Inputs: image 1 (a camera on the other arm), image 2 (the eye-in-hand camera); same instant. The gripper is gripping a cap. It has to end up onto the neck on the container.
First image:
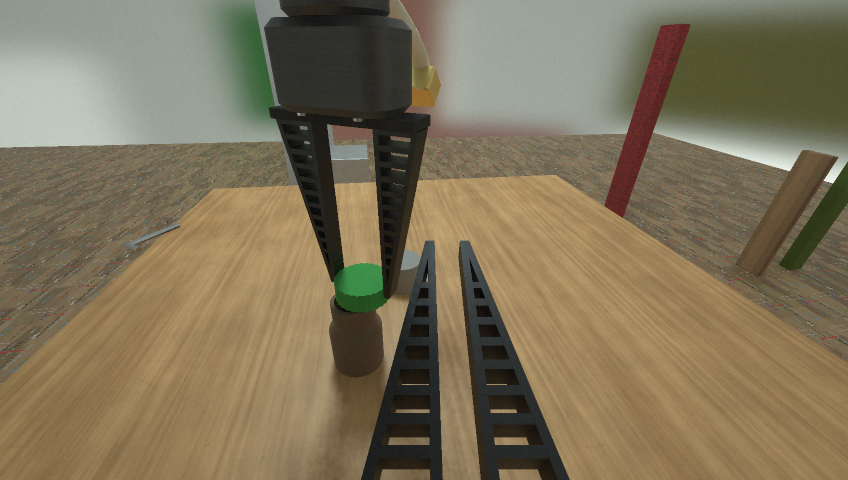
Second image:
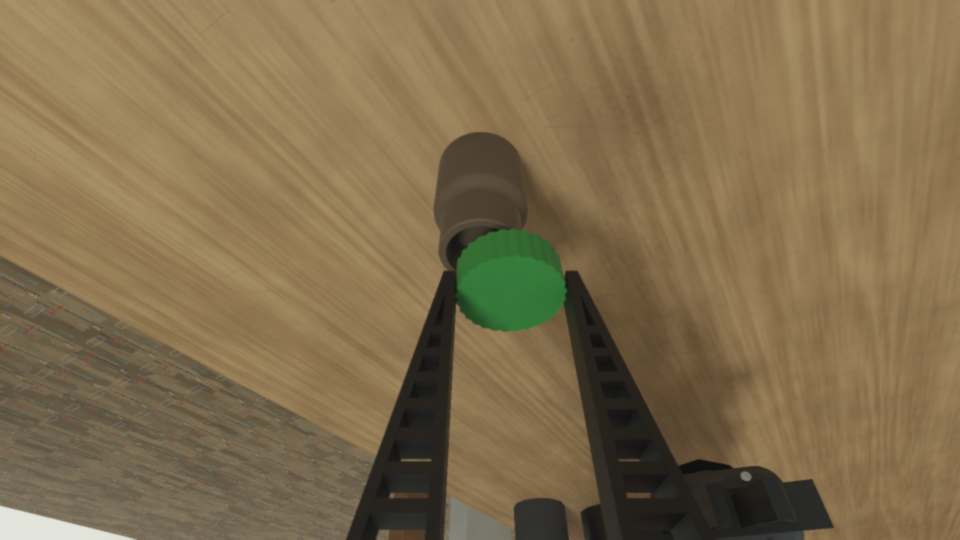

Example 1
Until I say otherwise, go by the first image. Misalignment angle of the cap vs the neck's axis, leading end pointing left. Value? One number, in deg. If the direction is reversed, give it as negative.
+1

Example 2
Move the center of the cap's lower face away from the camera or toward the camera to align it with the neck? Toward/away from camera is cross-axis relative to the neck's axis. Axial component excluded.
away

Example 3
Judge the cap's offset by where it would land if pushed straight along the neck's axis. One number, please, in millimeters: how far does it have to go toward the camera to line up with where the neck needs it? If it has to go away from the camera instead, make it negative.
-6.3 mm

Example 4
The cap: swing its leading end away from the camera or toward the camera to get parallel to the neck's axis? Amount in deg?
0 degrees

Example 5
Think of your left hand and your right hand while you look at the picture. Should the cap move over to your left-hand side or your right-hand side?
It should move over to the left-hand side.

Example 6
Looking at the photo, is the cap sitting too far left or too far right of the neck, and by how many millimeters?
Too far right, 8.3 mm
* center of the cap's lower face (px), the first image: (363, 294)
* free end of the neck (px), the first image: (352, 299)
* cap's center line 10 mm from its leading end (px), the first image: (362, 283)
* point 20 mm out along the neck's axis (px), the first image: (350, 278)
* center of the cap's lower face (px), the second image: (508, 270)
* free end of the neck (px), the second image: (480, 253)
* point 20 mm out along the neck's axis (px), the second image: (480, 290)
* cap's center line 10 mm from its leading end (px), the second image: (510, 289)
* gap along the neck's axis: 9.1 mm
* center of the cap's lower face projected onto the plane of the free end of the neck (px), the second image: (507, 254)
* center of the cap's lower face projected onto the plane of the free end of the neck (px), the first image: (364, 303)
